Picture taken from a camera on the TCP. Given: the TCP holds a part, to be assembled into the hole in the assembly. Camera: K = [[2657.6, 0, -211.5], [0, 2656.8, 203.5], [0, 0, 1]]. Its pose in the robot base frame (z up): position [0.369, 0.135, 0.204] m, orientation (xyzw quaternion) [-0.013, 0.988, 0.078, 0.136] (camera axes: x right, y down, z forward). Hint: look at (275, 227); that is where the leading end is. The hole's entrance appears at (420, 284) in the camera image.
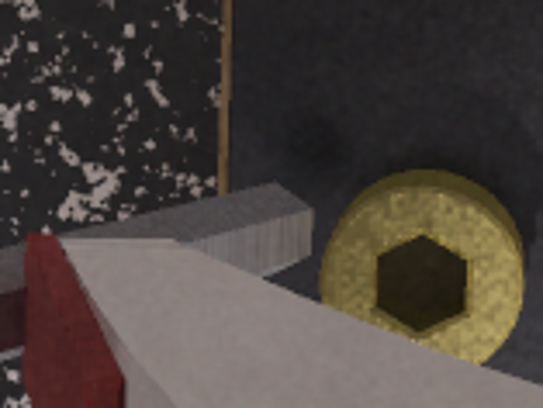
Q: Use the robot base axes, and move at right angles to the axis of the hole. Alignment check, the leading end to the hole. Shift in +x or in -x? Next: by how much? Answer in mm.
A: 10 mm -x
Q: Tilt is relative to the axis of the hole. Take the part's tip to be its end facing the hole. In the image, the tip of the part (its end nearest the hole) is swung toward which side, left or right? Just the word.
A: right
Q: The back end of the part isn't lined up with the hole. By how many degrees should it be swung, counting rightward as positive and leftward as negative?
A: +16°
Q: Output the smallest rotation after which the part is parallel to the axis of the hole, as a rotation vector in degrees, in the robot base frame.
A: [-2, -16, 0]
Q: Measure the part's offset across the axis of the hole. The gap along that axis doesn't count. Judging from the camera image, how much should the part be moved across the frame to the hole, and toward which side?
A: 10 mm toward the right
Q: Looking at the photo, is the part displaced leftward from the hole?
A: Yes
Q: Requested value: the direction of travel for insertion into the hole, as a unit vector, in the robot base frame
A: [0.00, 0.00, -1.00]
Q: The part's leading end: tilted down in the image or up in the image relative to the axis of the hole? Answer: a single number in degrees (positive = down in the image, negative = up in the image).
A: 2
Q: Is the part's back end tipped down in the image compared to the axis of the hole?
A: No
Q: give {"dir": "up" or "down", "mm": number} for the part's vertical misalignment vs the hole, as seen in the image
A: {"dir": "up", "mm": 5}
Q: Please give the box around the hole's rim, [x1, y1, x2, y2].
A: [374, 237, 466, 331]
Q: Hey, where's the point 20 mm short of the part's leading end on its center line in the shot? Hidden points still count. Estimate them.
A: (162, 259)
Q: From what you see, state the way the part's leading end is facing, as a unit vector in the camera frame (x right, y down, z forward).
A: [0.53, -0.10, 0.84]
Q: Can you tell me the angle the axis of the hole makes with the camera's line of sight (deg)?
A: 11
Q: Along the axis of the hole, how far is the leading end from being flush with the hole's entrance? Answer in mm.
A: Hard to tell from nearly end-on: about 0 to 21 mm. A side view would settle it.
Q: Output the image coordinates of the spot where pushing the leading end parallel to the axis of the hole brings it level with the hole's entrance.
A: (287, 207)
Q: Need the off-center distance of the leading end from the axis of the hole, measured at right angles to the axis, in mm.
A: 11
